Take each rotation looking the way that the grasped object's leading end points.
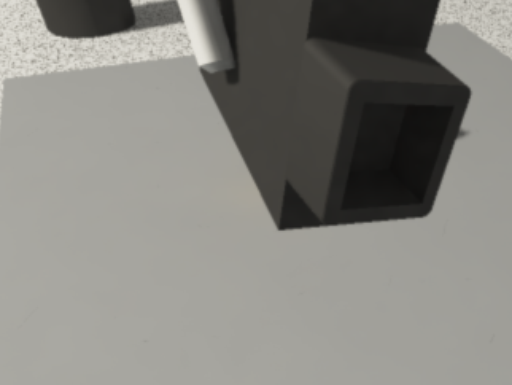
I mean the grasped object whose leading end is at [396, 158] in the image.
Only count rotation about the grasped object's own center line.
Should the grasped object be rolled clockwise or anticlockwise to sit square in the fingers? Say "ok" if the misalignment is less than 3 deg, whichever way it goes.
clockwise
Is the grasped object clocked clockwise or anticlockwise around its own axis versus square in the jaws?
anticlockwise
